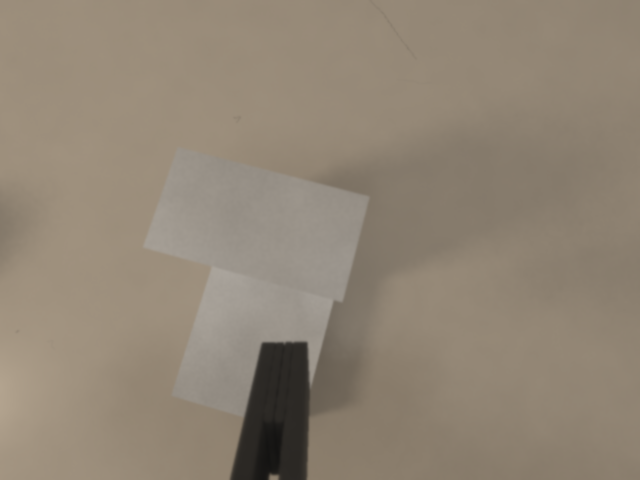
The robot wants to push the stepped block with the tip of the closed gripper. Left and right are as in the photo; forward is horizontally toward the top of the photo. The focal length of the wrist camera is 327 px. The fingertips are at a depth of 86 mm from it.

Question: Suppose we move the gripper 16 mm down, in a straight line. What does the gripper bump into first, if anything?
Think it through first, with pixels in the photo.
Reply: Path of the gripper's tip: (286, 366) to (292, 354)
Height above the table: 55 mm to 39 mm
Nothing is in the way.
Answer: Nothing
